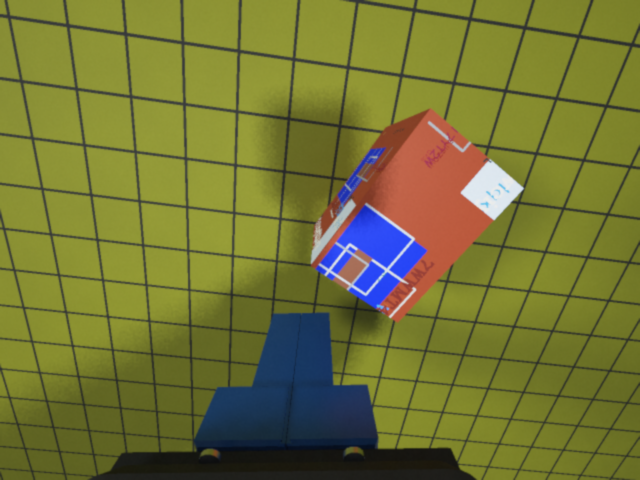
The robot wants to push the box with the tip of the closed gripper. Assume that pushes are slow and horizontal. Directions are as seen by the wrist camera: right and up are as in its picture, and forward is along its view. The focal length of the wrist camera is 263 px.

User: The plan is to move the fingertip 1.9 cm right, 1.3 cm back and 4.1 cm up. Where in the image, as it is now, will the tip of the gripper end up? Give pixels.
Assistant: (342, 243)

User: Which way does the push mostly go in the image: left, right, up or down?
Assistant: up

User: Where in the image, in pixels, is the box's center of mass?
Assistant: (390, 212)

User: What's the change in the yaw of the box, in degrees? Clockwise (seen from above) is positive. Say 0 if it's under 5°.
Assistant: 7

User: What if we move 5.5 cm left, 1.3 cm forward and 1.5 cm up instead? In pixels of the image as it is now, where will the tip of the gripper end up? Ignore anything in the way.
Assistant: (201, 291)

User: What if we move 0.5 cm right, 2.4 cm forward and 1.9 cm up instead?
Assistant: (313, 279)

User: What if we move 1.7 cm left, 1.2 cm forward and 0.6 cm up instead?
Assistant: (271, 308)

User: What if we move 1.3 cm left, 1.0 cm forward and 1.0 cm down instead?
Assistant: (278, 337)
